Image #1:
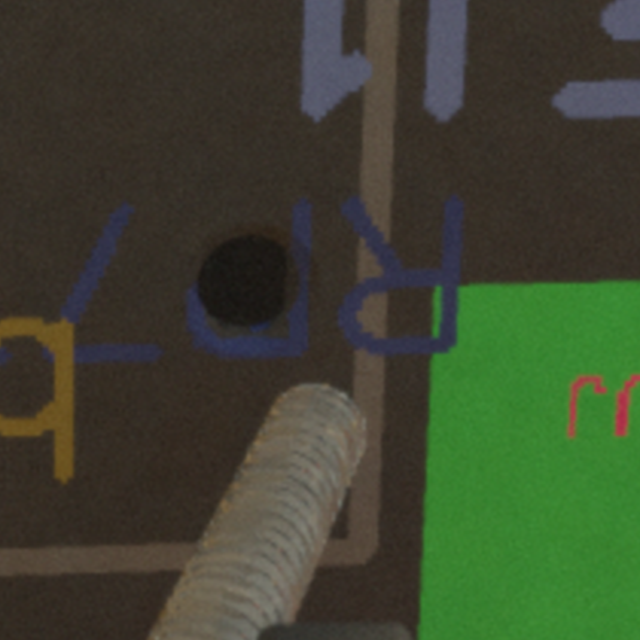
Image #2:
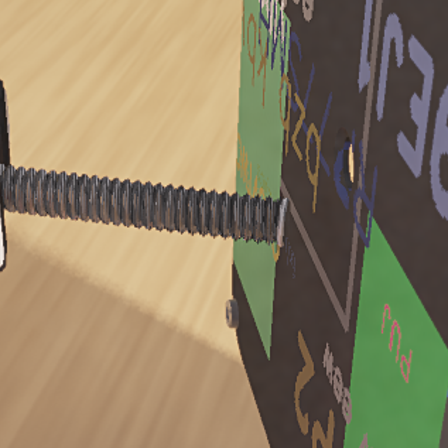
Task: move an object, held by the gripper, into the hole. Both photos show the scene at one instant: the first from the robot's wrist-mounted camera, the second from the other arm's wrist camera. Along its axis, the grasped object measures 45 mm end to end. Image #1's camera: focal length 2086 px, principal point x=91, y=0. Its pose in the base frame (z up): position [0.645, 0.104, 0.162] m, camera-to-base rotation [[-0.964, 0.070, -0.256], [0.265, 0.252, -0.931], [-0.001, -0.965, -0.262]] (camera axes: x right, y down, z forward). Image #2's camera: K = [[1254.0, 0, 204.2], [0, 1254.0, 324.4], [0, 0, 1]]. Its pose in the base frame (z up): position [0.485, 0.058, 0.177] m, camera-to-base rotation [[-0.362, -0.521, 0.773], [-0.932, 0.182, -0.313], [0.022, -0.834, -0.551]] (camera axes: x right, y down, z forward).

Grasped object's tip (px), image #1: x=318, y=427
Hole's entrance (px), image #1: x=250, y=289
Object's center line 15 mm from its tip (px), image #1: x=258, y=553
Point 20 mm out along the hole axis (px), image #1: x=301, y=441
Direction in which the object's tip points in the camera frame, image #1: [0.31, -0.25, 0.92]
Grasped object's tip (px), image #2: x=286, y=222
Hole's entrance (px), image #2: x=343, y=163
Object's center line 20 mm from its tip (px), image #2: x=122, y=202
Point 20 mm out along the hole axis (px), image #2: x=175, y=172
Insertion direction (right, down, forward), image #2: [0.99, -0.07, 0.14]
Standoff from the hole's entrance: 7.2 mm
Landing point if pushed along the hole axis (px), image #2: x=345, y=219
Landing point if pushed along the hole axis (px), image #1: x=299, y=374
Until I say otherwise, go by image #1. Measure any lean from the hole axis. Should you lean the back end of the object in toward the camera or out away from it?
away
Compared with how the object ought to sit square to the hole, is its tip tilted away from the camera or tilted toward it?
Away from the camera
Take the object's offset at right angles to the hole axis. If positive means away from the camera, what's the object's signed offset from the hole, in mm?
+6.4 mm
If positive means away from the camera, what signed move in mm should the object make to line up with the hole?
-6.4 mm
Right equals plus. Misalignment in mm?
1.1 mm
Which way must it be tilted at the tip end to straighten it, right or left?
left
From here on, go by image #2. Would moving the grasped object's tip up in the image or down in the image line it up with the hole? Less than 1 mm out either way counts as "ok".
Up
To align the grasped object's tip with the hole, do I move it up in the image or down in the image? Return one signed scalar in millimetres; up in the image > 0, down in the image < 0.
6.5
